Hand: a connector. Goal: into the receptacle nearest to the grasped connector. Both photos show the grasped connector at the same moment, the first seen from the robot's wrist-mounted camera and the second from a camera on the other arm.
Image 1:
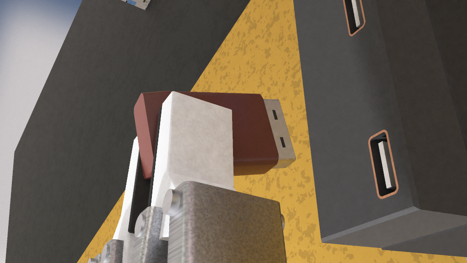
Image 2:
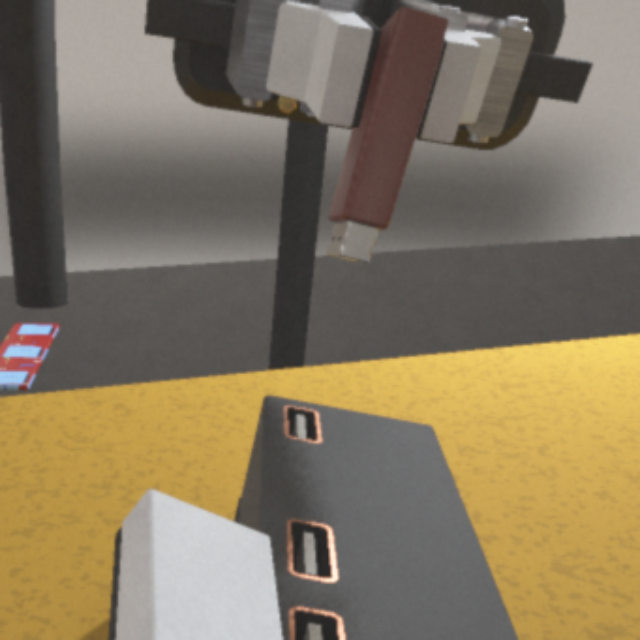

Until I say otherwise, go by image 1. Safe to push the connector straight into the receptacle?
Not yet. Tilt the connector's tail end 11° toward the top of the picture and 3° to the far side, pivoting on its tip. Turn it 2° clockwise, as seen from its tail end. Move the connector 3.1 mm toward the bottom of the picture and 1.6 mm to the near side. Then guide it straight in.

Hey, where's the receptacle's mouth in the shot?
(382, 163)

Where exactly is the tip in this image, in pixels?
(282, 133)

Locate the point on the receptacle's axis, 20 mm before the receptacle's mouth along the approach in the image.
(334, 154)

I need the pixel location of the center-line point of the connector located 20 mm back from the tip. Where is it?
(221, 134)

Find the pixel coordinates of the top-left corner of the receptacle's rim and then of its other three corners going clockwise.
(369, 139), (385, 130), (397, 190), (379, 197)

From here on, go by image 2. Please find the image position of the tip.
(346, 258)

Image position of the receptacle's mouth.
(302, 423)

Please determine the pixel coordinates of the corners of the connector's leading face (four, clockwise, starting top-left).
(325, 254), (338, 255), (369, 263), (353, 261)

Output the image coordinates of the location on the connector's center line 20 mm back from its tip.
(376, 153)

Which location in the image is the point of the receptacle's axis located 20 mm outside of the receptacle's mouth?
(323, 342)

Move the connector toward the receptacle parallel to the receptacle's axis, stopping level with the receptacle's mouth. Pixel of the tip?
(302, 428)

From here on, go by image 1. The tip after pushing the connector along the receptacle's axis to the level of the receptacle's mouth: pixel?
(381, 154)
